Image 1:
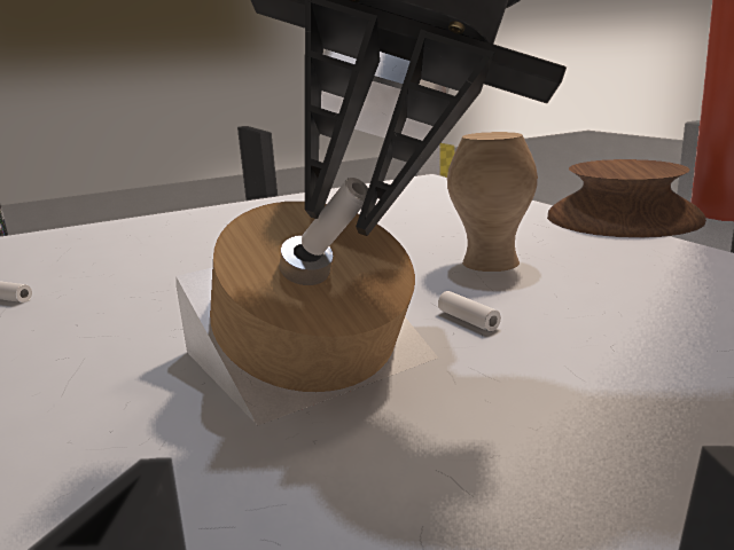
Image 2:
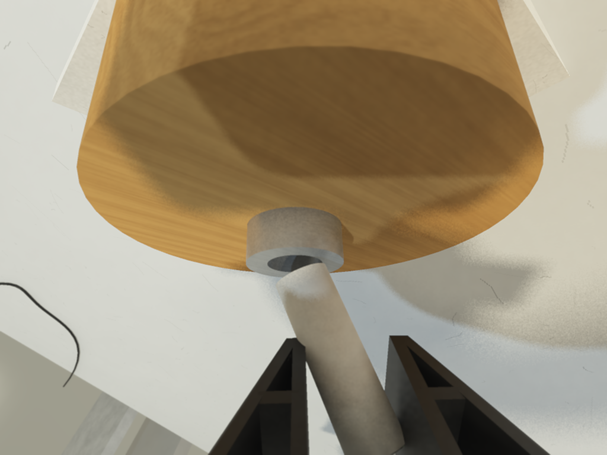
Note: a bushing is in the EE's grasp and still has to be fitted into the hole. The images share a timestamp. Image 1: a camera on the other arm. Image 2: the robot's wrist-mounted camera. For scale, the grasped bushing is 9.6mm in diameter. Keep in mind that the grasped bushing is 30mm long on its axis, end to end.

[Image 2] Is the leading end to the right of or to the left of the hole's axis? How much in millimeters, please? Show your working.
Leading end at (300, 275), hole at (294, 264)
Gap along the axis ≈ 2.8 mm
Pushed straight in, it lands at (300, 260)
Its miss has a component of 5.6 px right
Scale that way ≈ 5.49 px/mm
Offset = 5.6 / 5.49 = 1.0 mm
=> 1.0 mm right
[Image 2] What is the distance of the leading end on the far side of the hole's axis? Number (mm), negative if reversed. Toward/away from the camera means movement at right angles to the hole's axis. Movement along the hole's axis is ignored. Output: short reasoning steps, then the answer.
Image 2: leading end at (300, 275), hole at (294, 264)
Image 1: leading end at (313, 243), hole at (307, 252)
Let g be the gap along the axis, d the offset away from image 2's camera, and s the offset to the right in image 2
s ≈ 1.0 mm
In image 2 it looks 2.1 mm out along the axis: 0.95 g + 0.31 d = 2.1
In image 1 it looks 3.3 mm out along the axis: 0.77 g - 0.62 d - 0.15 s = 3.3
Solving: g = 2.9 mm, d = -2.0 mm
=> -2.0
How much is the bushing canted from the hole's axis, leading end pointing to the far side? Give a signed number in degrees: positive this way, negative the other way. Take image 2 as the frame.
0
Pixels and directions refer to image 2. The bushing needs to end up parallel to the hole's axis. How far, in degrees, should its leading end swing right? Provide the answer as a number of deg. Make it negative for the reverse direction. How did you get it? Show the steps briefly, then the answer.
Leading end at (300, 275)
20 mm back along its center line: (349, 388)
If it were straight, that would be at (303, 399)
The difference has a component of 47.2 px right
At about 6.33 px/mm, that's 47.2 / 6.33 = 7.5 mm
Its back end leans asin(7.5 / 20) = 22° that way, so its leading end points left
=> 22
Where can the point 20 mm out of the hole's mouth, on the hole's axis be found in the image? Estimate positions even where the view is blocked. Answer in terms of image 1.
(315, 206)
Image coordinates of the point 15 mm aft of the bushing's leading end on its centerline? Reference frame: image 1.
(334, 217)
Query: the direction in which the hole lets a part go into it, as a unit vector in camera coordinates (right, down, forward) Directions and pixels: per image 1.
[-0.20, 0.73, 0.65]
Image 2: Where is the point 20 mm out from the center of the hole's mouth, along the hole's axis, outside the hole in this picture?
(296, 380)
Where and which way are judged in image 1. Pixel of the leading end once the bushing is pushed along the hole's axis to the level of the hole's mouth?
(312, 250)
